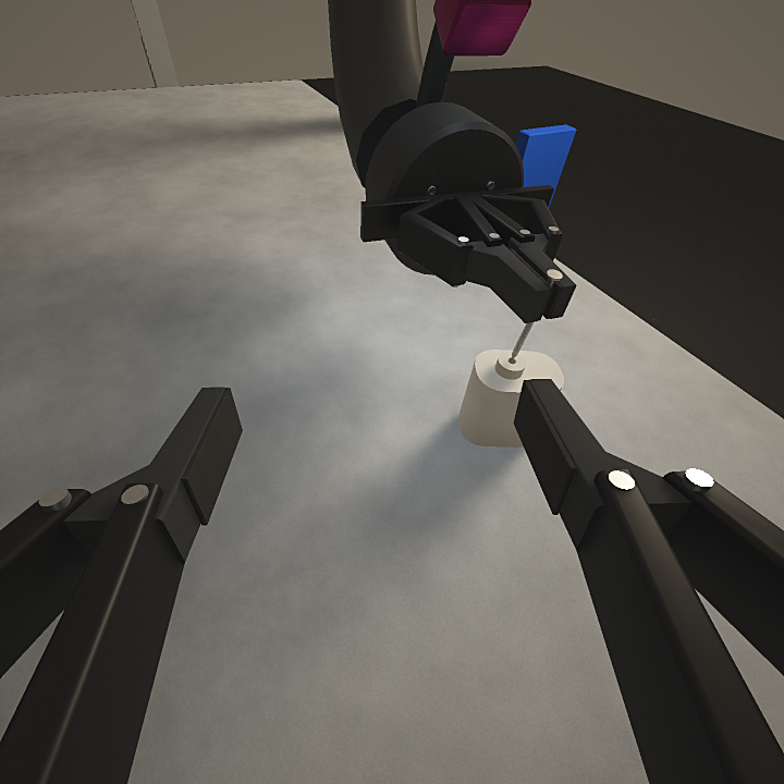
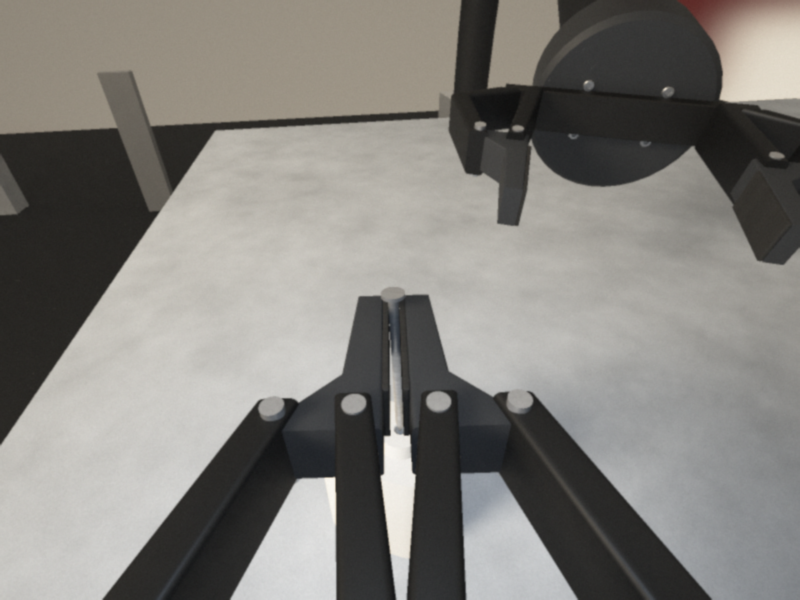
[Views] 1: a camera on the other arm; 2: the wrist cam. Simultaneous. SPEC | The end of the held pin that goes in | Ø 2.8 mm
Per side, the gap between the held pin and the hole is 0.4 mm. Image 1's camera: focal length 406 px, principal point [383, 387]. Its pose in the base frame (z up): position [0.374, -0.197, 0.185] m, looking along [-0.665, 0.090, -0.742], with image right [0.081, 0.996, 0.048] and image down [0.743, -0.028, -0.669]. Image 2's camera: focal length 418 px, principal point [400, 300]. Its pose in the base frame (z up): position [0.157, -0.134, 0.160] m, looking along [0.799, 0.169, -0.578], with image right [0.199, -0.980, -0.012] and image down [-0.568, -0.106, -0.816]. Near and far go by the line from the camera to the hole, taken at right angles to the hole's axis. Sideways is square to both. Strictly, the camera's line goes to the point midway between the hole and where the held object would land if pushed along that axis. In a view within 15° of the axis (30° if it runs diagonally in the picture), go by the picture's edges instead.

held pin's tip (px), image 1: [511, 359]
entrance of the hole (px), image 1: [512, 360]
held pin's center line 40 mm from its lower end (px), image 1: [544, 293]
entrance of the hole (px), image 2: [400, 429]
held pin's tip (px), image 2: [400, 430]
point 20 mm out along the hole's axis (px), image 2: [399, 384]
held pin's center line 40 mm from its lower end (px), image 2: [394, 324]
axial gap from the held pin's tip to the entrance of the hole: 0.2 mm
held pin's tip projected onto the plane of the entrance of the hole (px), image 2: [400, 430]
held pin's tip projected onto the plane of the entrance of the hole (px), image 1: [511, 360]
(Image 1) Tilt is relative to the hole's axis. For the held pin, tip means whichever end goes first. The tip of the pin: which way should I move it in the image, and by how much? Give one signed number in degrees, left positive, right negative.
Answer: -4°
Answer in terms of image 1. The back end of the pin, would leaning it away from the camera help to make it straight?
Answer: Yes
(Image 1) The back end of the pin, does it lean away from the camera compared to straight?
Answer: No
